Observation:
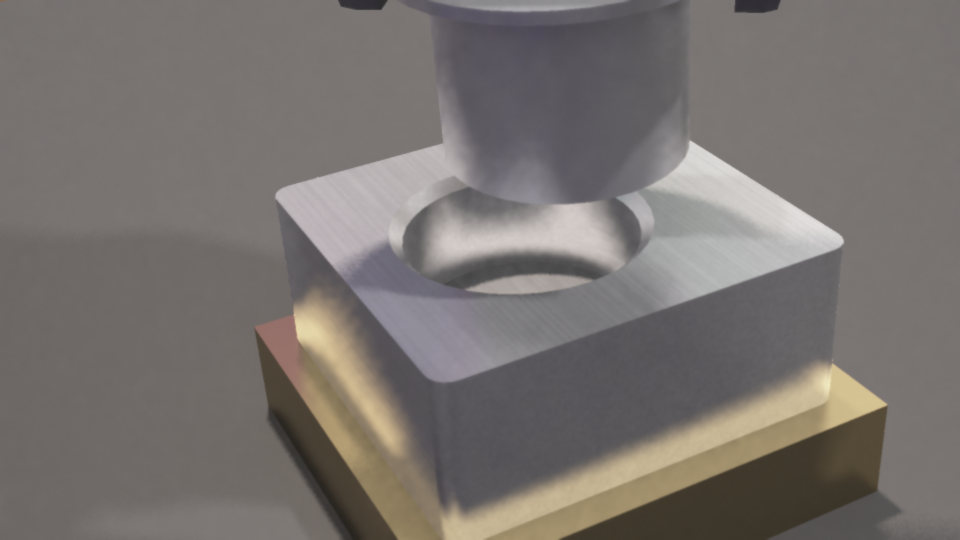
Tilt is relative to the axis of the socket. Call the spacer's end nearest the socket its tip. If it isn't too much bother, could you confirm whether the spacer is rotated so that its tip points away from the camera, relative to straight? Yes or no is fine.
Yes
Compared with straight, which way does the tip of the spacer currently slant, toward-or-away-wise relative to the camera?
Away from the camera
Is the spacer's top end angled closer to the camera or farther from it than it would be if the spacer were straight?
It's angled closer to the camera.
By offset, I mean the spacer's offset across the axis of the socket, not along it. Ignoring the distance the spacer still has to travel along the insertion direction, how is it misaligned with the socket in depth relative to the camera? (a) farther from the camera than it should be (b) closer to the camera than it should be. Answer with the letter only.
b
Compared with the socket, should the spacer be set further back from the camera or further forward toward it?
Further back
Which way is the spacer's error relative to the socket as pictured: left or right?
Right
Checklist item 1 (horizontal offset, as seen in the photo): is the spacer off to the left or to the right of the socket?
Right
